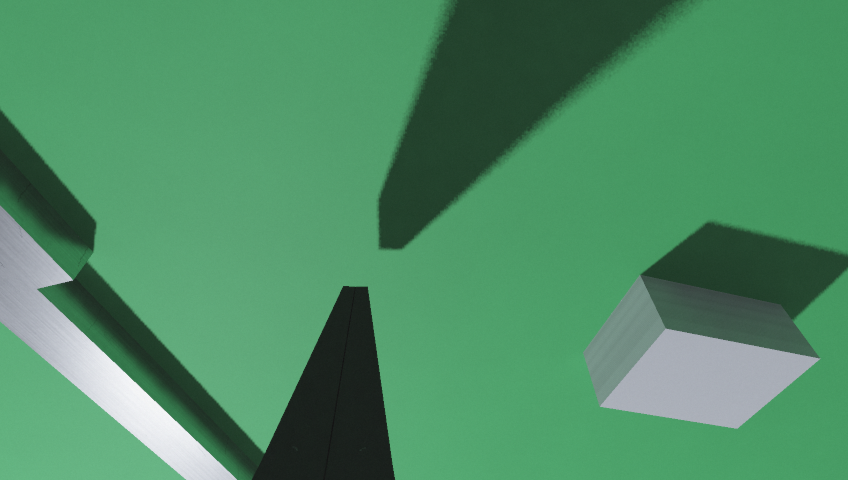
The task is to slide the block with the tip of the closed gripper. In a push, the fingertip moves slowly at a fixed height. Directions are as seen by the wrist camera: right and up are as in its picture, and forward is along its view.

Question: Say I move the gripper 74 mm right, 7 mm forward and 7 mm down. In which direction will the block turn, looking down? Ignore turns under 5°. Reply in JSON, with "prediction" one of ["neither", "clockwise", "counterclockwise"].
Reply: {"prediction": "clockwise"}
